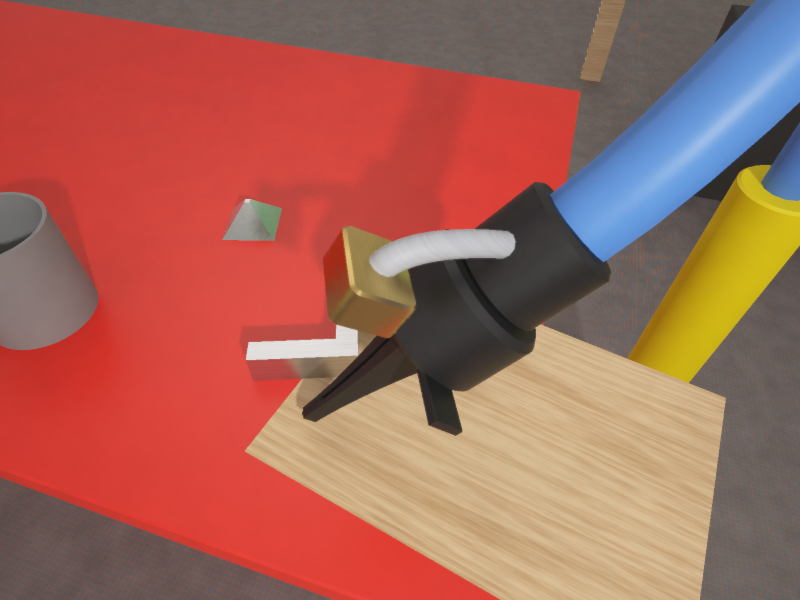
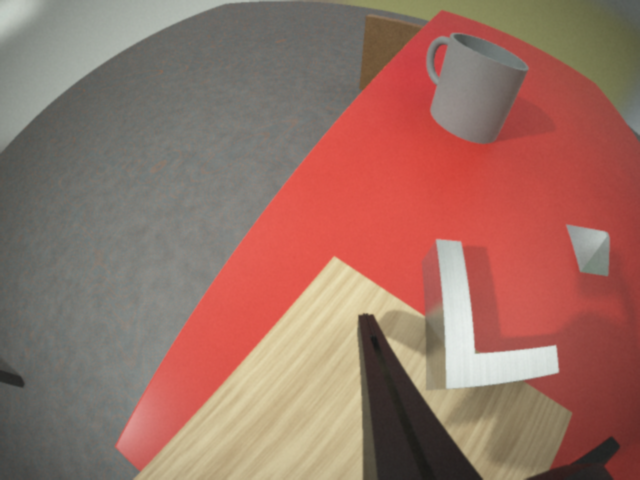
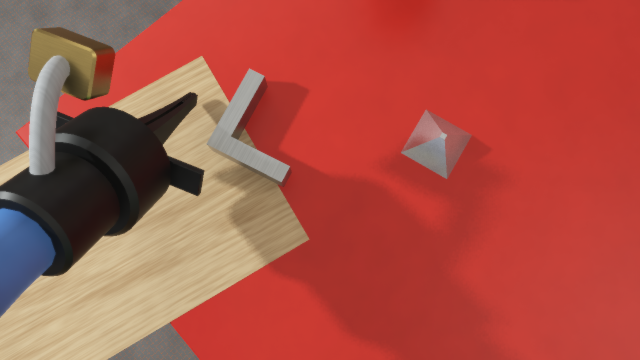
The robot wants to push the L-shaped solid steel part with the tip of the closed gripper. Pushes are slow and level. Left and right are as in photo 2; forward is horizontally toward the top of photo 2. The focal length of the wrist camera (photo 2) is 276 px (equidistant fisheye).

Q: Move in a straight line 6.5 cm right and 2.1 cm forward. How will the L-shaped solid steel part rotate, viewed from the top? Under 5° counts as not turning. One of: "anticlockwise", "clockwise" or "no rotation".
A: clockwise
